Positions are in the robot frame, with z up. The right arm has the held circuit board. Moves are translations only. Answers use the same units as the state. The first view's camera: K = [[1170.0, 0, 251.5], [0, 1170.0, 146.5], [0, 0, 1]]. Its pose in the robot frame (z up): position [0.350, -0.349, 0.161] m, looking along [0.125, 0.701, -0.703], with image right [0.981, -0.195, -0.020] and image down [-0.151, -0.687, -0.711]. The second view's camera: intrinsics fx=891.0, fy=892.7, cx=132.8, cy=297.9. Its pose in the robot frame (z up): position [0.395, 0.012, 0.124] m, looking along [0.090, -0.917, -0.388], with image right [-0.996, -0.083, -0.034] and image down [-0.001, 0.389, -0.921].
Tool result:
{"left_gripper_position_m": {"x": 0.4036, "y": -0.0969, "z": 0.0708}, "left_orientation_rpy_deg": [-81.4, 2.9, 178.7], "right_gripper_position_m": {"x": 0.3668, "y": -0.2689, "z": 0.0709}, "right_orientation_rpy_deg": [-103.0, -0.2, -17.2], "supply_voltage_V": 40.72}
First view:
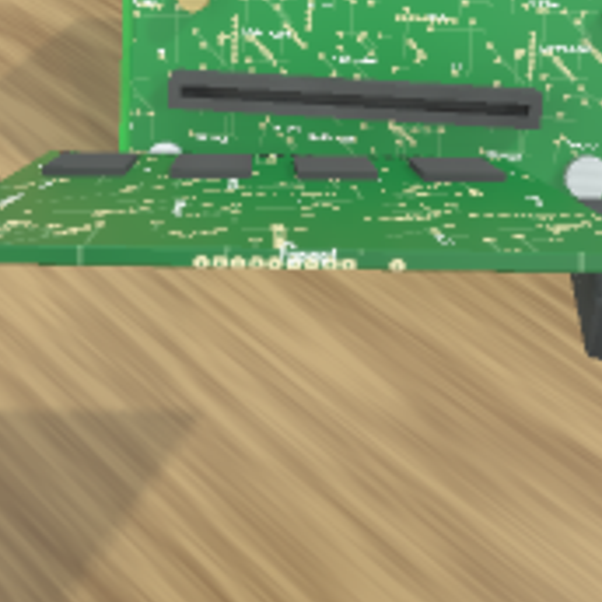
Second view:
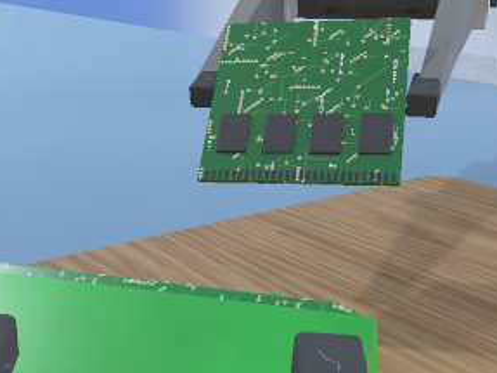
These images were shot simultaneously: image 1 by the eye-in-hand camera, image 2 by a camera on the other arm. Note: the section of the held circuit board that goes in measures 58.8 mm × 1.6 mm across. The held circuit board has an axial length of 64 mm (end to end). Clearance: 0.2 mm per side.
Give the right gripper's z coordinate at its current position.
0.0709 m
